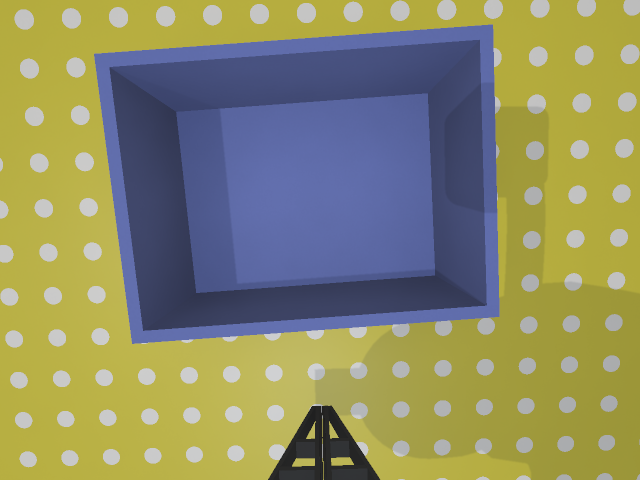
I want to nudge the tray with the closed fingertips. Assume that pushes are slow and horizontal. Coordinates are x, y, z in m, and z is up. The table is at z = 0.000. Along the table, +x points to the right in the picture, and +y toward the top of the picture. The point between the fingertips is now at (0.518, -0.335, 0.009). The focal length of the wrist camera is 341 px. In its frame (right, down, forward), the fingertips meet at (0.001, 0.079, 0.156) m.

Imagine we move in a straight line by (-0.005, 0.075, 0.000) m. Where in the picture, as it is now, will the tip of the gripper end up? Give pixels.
(310, 249)

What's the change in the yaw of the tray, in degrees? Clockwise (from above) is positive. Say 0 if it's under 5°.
0

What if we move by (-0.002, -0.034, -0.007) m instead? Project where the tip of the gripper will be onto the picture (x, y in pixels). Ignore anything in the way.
(318, 469)

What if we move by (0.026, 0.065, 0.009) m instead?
(385, 276)

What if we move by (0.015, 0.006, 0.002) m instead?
(354, 401)

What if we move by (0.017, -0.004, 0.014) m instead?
(363, 441)
